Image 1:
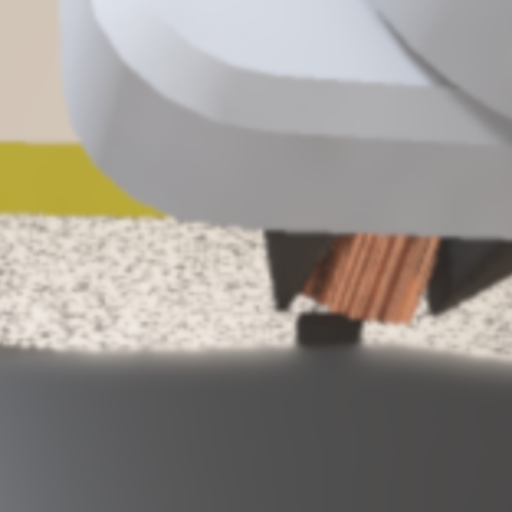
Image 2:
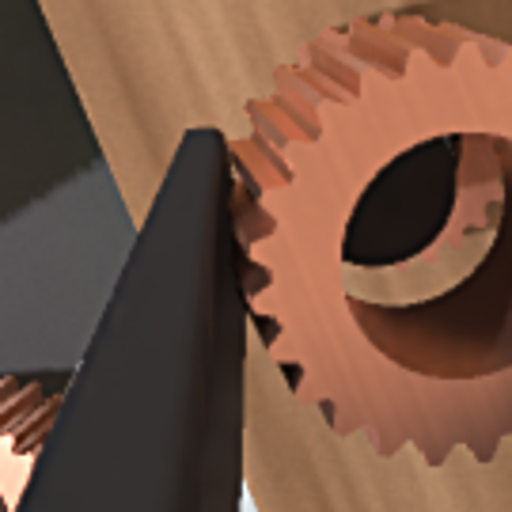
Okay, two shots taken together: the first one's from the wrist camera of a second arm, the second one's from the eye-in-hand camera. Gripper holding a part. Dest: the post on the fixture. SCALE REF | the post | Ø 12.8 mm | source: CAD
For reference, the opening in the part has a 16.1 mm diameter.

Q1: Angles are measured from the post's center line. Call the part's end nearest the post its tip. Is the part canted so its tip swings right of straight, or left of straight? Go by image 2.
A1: Left
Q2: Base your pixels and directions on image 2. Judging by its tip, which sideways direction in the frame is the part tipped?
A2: Left
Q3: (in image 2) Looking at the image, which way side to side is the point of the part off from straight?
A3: Left
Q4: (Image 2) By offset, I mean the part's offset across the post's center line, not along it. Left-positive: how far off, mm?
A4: -2 mm
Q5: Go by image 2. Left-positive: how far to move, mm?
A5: 2 mm
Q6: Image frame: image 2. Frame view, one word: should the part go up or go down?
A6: up
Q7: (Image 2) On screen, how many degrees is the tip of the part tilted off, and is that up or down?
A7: 5°, up
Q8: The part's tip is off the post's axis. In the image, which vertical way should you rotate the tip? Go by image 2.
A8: Down
